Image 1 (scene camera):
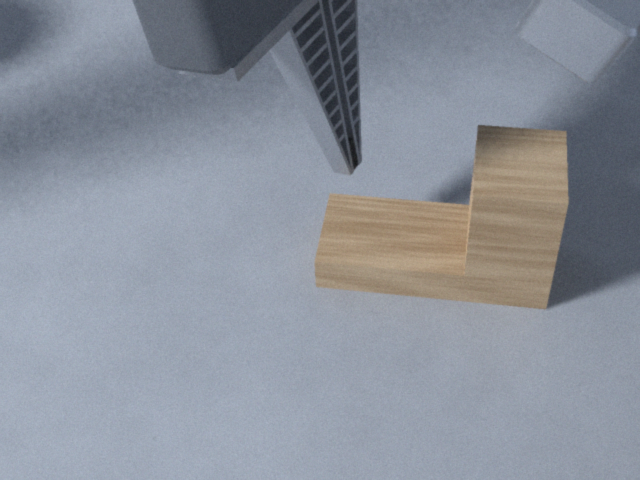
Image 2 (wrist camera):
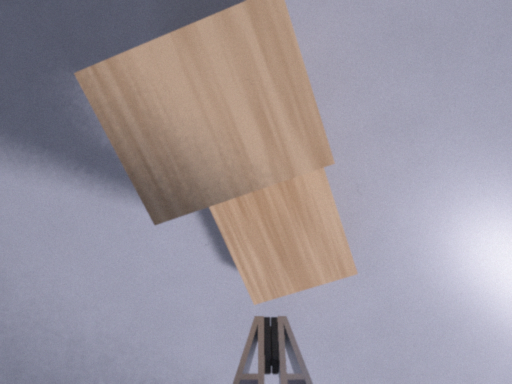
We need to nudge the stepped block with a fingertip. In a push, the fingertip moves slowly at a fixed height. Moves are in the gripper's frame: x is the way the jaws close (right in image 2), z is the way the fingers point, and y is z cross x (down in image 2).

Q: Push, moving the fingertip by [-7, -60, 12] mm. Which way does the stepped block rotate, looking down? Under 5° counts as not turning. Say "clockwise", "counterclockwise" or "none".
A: none

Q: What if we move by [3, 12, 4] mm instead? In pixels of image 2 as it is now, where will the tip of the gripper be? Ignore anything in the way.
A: [279, 336]
